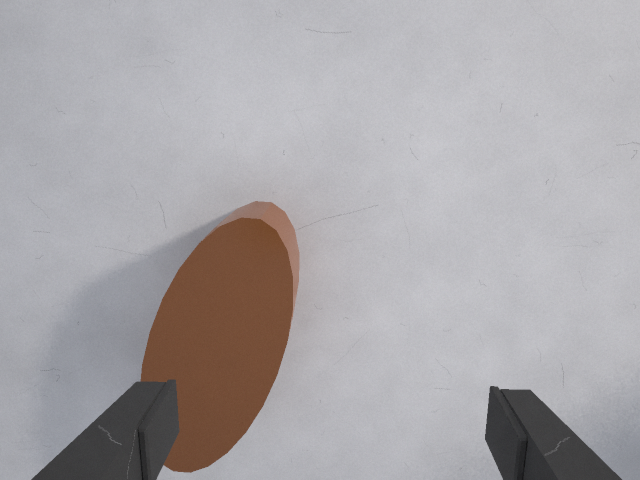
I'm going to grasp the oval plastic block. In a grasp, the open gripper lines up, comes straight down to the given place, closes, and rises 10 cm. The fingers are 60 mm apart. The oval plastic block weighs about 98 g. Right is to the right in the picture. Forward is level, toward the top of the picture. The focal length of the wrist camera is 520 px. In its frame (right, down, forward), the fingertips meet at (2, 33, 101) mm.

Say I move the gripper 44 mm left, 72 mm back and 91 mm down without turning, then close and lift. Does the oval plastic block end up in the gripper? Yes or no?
No

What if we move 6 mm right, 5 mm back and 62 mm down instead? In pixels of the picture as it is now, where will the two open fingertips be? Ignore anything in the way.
(255, 309) and (447, 313)

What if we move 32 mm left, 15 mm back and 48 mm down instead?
(122, 359) and (326, 363)
